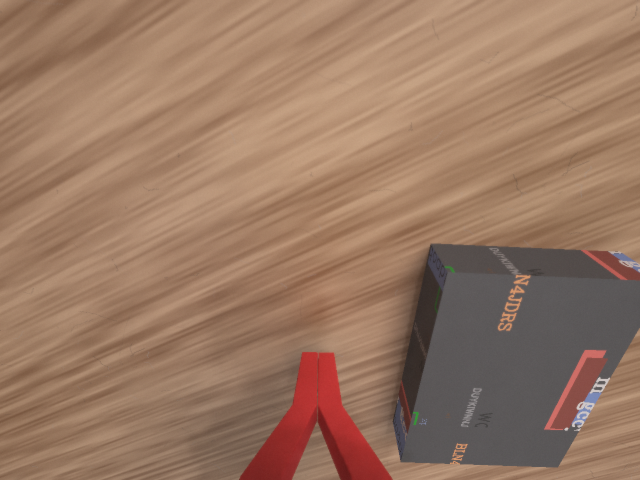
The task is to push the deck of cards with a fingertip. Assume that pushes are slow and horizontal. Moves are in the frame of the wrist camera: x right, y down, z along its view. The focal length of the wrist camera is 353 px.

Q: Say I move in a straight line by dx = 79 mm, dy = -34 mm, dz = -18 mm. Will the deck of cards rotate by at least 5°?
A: Yes.

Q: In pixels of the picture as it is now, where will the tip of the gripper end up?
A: [553, 277]

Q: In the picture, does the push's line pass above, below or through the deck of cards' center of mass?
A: Above it

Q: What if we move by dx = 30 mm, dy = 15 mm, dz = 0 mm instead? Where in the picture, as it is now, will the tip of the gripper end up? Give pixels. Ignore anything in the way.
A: [395, 400]

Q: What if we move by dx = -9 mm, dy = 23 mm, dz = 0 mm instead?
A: [295, 421]
